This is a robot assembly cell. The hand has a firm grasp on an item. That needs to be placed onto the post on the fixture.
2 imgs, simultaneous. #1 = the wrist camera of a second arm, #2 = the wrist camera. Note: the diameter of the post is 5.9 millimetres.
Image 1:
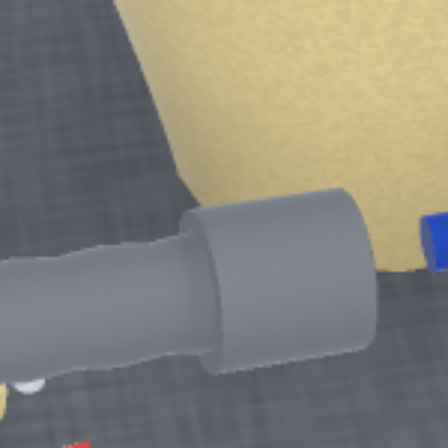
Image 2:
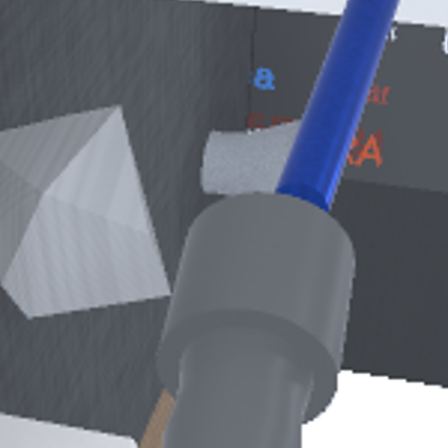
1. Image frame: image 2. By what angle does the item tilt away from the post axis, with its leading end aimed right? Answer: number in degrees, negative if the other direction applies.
-6
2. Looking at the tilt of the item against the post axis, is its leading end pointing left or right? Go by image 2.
Left
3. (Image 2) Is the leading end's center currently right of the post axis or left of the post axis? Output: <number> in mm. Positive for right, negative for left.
-1.2
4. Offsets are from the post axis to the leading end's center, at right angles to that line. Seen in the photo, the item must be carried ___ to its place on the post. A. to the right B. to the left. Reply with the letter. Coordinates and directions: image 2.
A
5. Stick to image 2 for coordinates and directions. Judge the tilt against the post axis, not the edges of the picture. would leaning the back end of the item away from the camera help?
no
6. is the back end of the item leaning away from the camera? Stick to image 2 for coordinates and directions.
yes
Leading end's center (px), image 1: (352, 268)
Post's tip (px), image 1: (427, 244)
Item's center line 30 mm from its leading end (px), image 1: (60, 314)
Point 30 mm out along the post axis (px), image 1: (136, 299)
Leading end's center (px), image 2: (269, 255)
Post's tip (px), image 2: (299, 207)
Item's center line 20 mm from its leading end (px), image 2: (240, 406)
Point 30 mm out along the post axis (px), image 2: (225, 413)
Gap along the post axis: 7.9 mm
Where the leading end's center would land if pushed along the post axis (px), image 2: (287, 206)
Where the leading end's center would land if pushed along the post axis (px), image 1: (427, 253)
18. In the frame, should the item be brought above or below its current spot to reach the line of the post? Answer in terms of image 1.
Above
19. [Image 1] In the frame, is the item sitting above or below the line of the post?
Below
